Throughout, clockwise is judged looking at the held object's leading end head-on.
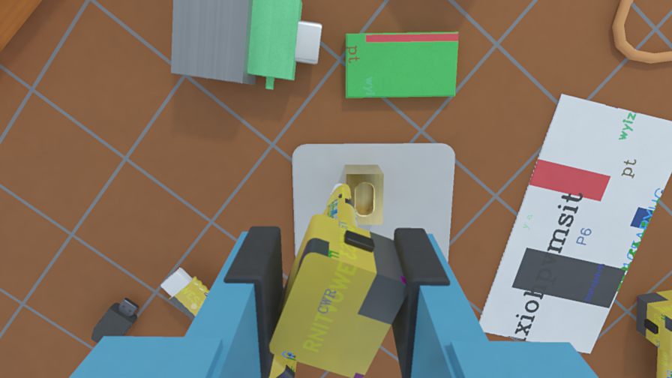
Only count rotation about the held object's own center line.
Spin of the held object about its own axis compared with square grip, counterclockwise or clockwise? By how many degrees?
20 deg counterclockwise
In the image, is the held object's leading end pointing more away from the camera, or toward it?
Away
